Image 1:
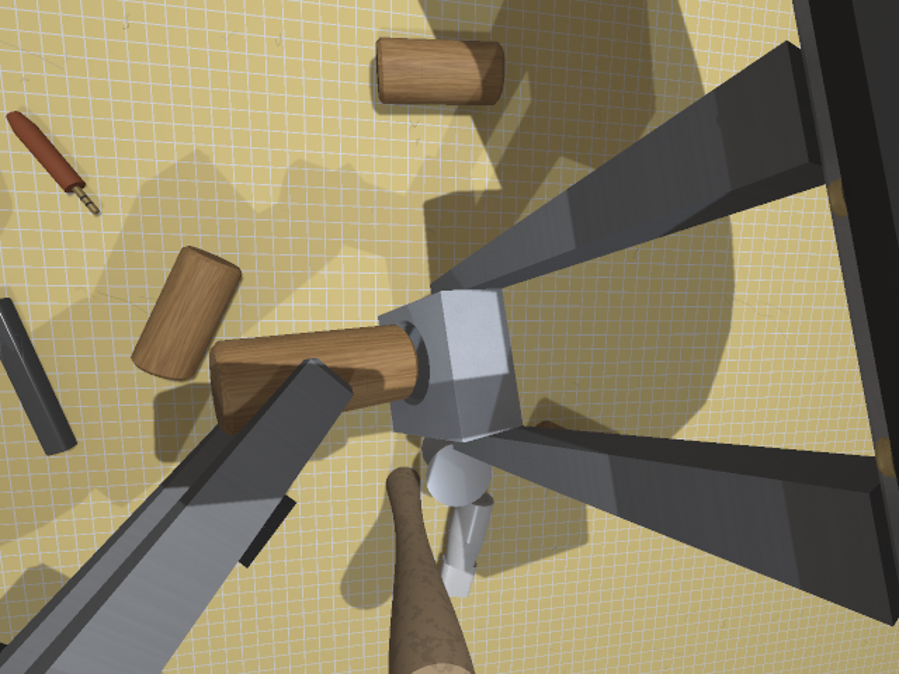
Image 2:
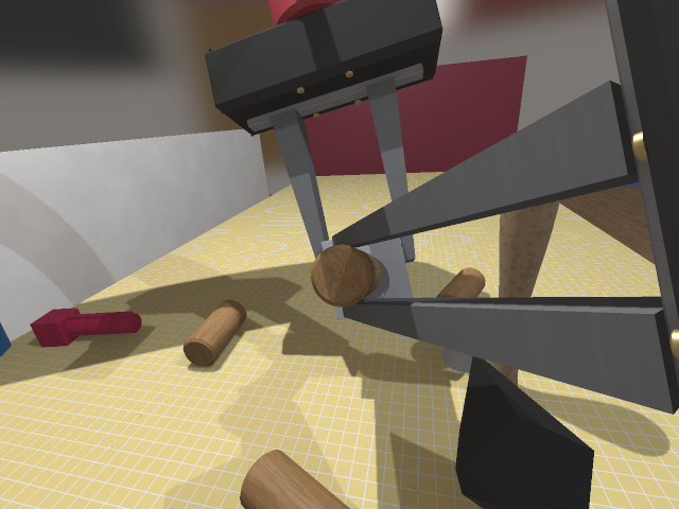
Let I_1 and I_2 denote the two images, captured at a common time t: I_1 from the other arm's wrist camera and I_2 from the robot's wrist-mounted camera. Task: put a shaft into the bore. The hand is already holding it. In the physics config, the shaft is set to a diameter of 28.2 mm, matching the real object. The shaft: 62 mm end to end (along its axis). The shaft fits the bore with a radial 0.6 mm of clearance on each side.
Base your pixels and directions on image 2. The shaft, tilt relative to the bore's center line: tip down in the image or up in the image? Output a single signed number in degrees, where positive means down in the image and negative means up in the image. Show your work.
Tip at [359, 273]
50 mm back along its center line: [344, 275]
If it were straight, that would be at [344, 277]
The difference has a component of 2.6 px up in the image
At about 2.08 px/mm, that's 2.6 / 2.08 = 1.2 mm
Its rear end leans asin(1.2 / 50) = 1° that way, so its tip points down in the image
Answer: 1

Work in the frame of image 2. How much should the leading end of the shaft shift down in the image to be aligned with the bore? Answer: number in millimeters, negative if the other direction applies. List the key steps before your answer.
Tip at [359, 273], bore at [363, 280]
Gap along the axis ≈ 5.0 mm
Pushed straight in, it lands at [360, 273]
Its miss has a component of 7.1 px up in the image
Scale that way ≈ 1.55 px/mm
Offset = 7.1 / 1.55 = 4.6 mm
Answer: 4.6

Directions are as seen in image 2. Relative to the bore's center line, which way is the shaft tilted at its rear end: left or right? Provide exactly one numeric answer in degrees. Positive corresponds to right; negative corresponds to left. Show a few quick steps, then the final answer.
Tip at [359, 273]
50 mm back along its center line: [344, 275]
If it were straight, that would be at [344, 277]
The difference has a component of 0.2 px right
At about 2.04 px/mm, that's 0.2 / 2.04 = 0.1 mm
Its rear end leans asin(0.1 / 50) = 0° that way
Answer: 0
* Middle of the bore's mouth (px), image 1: [407, 363]
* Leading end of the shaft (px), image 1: [401, 361]
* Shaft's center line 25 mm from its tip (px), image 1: [337, 371]
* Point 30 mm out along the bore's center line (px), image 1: [332, 374]
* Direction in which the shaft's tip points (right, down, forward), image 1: [0.81, -0.10, 0.57]
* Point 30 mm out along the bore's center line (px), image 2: [356, 283]
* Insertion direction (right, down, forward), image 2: [0.20, 0.02, 0.98]
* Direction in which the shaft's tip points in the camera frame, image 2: [0.20, 0.04, 0.98]
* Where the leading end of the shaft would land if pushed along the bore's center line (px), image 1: [413, 359]
